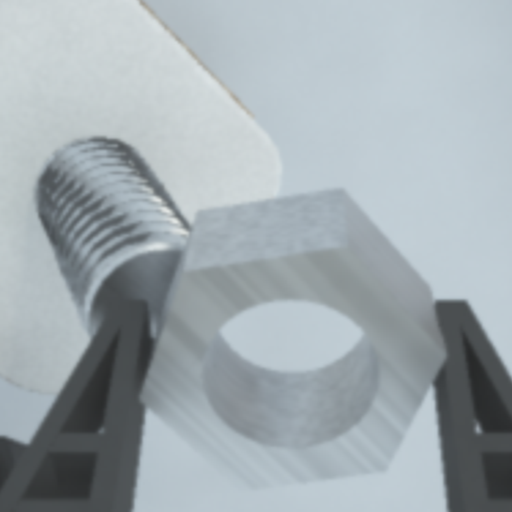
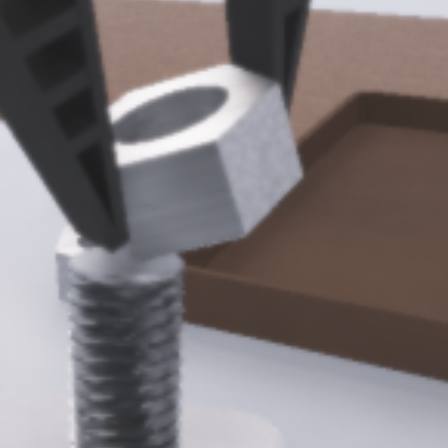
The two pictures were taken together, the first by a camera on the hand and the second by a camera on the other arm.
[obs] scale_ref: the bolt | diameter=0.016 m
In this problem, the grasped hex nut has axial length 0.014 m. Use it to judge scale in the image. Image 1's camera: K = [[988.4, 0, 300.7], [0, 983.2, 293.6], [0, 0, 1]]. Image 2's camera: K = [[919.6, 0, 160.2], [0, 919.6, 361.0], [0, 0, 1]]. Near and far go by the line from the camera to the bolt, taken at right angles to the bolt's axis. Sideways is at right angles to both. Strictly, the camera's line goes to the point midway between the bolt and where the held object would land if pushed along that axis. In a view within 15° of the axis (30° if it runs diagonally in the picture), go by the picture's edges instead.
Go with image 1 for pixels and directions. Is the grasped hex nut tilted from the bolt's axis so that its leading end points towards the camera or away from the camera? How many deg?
away, 14°

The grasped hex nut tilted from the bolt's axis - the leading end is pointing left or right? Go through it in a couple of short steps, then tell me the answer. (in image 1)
Leading end at [291, 306]
10 mm back along its center line: [291, 357]
If it were straight, that would be at [330, 358]
The difference has a component of 32.7 px left
At about 10.17 px/mm, that's 32.7 / 10.17 = 3.2 mm
Its back end leans asin(3.2 / 10) = 19° that way, so its leading end points right
Answer: right
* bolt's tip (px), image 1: [157, 308]
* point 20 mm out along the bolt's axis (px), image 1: [217, 421]
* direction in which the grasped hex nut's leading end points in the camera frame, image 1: [0.00, -0.48, 0.88]
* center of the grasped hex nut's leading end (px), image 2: [198, 204]
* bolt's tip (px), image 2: [126, 259]
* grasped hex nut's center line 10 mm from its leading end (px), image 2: [176, 138]
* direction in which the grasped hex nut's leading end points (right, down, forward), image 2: [0.32, 0.78, 0.54]
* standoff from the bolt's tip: 5.5 mm
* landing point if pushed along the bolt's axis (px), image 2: [197, 242]
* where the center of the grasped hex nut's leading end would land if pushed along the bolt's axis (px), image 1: [273, 281]
